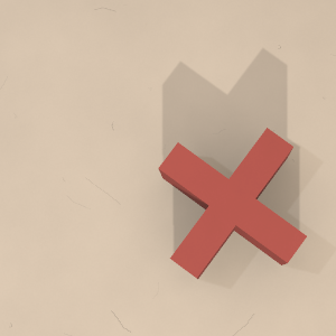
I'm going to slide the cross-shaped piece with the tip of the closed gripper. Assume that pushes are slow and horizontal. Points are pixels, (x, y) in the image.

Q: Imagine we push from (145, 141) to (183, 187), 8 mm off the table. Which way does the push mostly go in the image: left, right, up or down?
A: down

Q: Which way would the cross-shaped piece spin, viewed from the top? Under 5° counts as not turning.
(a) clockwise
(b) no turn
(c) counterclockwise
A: c
